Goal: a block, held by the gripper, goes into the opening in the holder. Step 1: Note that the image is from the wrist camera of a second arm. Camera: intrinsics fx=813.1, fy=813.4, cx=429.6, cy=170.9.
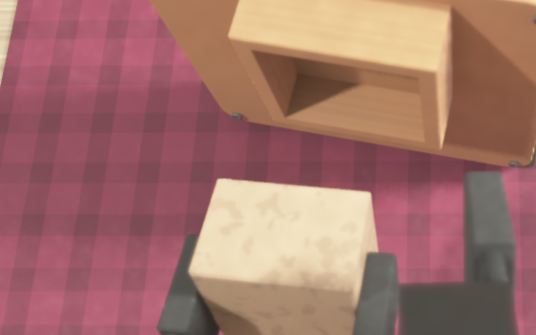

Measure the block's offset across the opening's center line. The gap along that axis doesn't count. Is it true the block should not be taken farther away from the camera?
No
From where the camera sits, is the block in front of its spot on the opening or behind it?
in front
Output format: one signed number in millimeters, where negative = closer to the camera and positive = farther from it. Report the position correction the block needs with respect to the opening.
6
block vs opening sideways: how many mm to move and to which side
2 mm, right
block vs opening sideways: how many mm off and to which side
2 mm, left
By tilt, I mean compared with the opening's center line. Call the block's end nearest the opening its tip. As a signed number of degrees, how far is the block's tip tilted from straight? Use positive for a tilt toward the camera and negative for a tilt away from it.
-16°
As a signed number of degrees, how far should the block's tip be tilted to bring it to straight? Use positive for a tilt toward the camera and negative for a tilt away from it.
+16°
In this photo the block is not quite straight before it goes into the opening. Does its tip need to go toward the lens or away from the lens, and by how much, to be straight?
Toward the lens, 16°
